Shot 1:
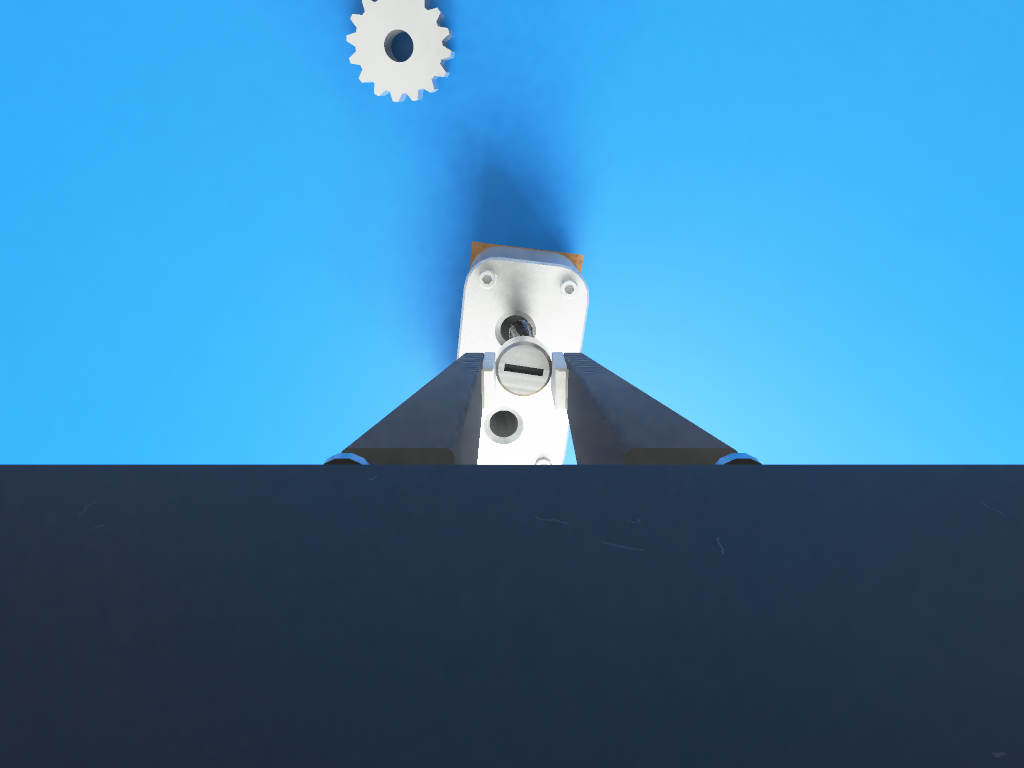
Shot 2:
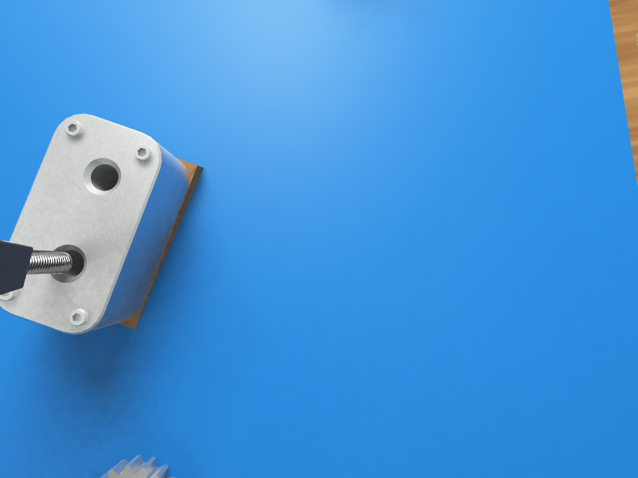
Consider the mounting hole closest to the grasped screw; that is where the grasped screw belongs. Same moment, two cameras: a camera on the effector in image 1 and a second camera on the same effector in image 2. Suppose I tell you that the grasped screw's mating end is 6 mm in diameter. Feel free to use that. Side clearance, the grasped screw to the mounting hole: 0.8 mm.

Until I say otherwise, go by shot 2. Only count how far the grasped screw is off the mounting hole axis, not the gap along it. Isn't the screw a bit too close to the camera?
No
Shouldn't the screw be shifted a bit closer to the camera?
Yes
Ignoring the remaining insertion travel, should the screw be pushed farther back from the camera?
No.
